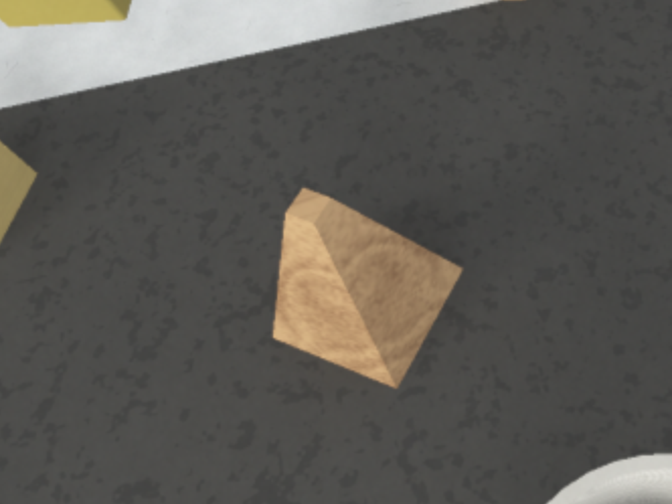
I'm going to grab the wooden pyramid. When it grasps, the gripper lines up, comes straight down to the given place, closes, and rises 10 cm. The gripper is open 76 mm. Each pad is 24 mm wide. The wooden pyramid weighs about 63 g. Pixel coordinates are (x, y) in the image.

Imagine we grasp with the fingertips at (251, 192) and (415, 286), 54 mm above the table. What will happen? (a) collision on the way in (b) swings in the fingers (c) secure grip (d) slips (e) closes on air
c
